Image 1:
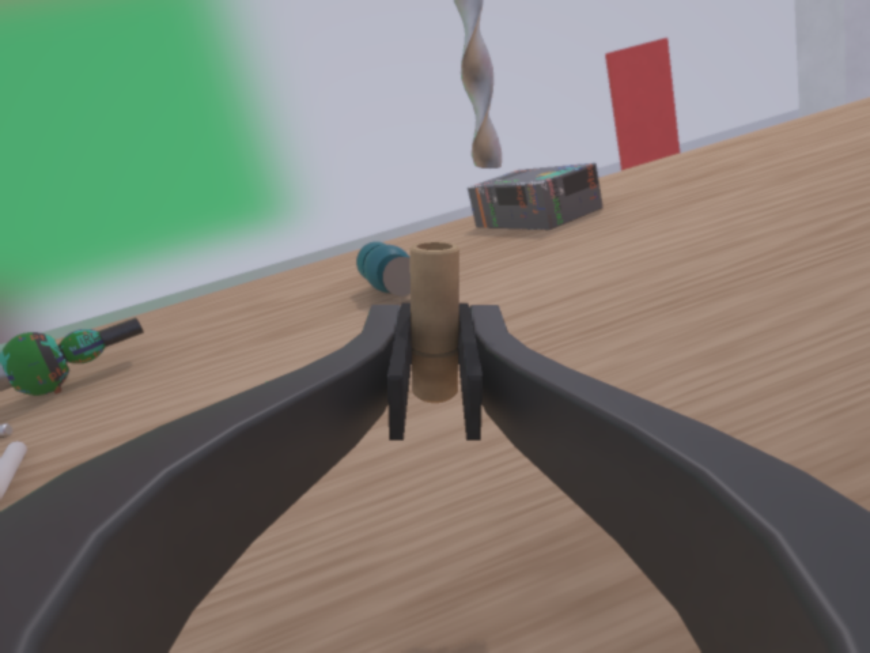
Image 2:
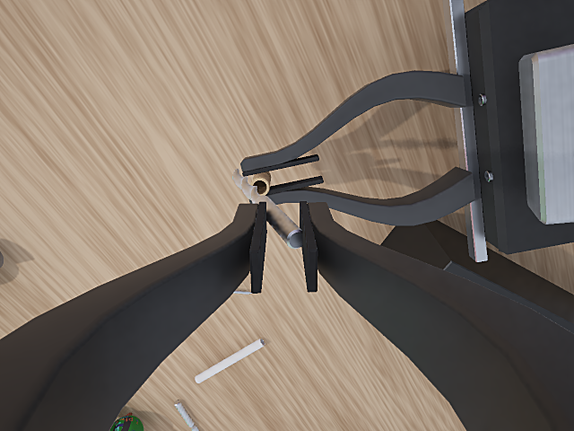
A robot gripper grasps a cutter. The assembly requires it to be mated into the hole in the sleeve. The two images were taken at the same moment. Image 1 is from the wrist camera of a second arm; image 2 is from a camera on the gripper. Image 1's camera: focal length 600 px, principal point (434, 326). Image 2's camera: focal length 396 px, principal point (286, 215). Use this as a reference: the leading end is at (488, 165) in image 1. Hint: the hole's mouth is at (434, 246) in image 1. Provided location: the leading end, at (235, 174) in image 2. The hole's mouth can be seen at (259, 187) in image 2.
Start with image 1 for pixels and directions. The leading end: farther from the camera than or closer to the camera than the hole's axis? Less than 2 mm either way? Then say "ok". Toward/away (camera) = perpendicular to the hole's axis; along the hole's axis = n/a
farther
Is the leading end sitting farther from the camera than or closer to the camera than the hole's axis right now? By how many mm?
7.7 mm farther
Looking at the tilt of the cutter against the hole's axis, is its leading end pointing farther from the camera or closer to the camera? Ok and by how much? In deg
18° farther
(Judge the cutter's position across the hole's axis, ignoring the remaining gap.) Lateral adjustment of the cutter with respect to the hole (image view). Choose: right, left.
Left
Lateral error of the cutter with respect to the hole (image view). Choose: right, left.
Right
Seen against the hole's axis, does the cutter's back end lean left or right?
left
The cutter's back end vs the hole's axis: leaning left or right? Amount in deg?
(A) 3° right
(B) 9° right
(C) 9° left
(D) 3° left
C
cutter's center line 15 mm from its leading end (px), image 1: (478, 80)
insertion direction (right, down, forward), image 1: [0.00, 0.94, 0.35]
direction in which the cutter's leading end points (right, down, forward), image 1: [0.16, 0.78, 0.61]
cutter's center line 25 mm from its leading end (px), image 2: (251, 191)
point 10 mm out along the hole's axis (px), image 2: (258, 191)
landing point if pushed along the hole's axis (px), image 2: (239, 170)
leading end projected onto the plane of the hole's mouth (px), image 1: (486, 237)
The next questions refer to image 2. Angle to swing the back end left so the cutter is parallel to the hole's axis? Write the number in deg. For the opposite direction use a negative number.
+19
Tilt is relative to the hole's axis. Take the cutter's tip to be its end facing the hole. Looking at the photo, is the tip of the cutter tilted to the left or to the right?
To the left.
